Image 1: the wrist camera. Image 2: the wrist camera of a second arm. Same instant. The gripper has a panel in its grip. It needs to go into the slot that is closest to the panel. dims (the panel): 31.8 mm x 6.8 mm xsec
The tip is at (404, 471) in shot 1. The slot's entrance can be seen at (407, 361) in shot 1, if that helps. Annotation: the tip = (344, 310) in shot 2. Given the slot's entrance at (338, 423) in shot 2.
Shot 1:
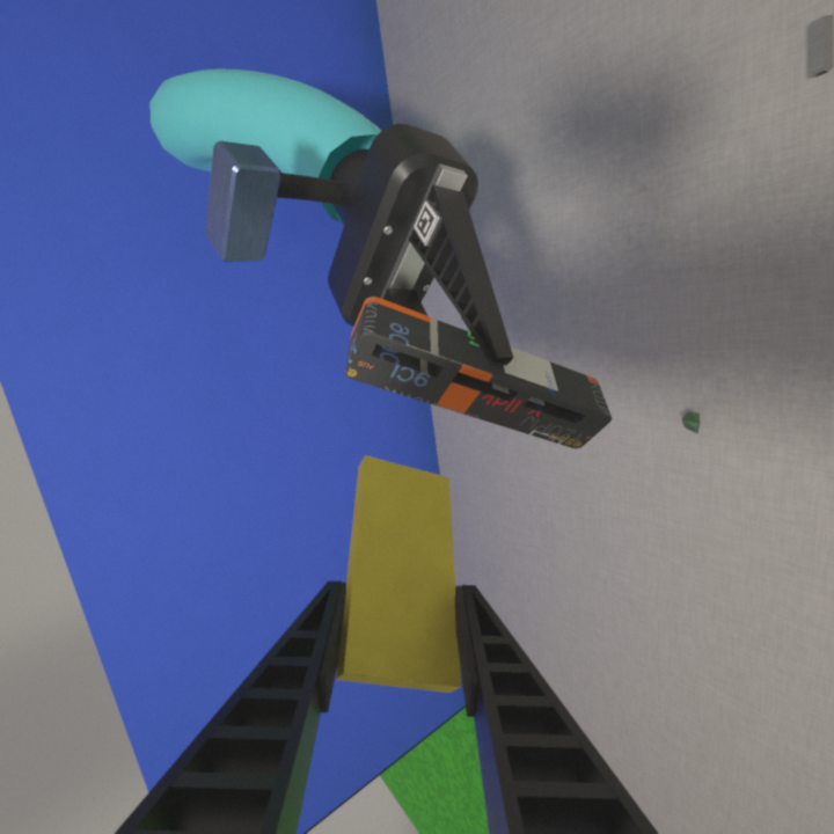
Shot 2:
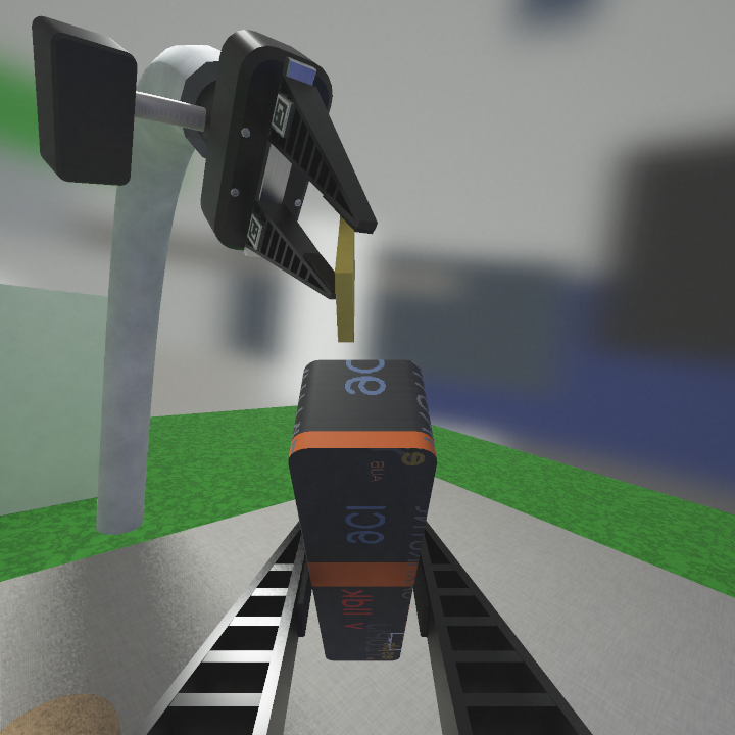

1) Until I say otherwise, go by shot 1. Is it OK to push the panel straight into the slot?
Yes. It's lined up and straight, so guide it straight in.
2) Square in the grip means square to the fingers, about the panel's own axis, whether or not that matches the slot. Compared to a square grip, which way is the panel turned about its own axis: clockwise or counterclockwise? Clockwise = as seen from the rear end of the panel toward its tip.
clockwise
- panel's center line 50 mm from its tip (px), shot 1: (401, 617)
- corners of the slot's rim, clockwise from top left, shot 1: (376, 343), (444, 366), (437, 377), (371, 355)
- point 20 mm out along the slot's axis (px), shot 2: (341, 376)
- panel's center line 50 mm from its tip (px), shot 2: (347, 255)
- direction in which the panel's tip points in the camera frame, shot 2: [0.01, 0.64, -0.77]
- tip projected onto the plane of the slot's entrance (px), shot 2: (337, 423)
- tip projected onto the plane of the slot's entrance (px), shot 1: (408, 361)
